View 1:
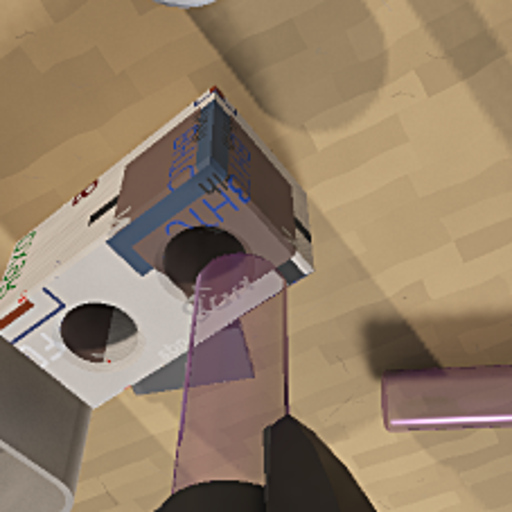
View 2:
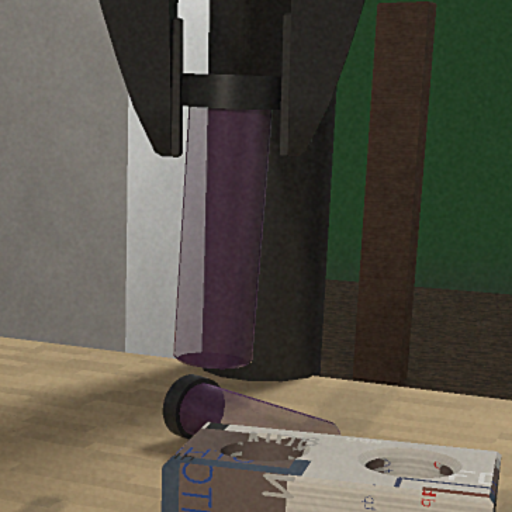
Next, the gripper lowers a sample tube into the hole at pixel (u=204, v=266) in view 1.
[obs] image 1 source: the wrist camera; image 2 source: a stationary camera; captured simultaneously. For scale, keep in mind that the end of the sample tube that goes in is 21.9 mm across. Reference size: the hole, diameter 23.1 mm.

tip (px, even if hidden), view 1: (241, 288)
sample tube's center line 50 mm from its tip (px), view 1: (233, 448)
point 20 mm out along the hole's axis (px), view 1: (201, 312)
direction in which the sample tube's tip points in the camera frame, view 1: [0.05, -0.68, 0.73]
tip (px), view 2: (212, 360)
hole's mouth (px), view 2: (261, 446)
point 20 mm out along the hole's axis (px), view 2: (264, 377)
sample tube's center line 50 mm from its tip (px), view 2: (225, 178)
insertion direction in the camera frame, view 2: [0.00, 0.96, 0.28]
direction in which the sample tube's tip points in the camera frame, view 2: [-0.03, 0.96, 0.29]
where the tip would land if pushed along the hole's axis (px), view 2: (209, 443)
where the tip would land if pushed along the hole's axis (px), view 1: (241, 232)
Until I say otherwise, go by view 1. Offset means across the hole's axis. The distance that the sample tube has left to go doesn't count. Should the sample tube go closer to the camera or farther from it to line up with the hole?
Farther
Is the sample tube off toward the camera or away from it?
toward
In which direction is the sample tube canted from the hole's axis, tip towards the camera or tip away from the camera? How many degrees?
towards, 2°
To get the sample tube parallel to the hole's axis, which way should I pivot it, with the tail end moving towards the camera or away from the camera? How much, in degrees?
towards, 2°
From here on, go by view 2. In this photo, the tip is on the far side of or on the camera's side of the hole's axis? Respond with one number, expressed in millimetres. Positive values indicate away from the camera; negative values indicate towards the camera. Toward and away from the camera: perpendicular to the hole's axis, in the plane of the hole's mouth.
+1
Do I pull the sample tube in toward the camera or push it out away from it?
Pull it in toward the camera, 1 mm.
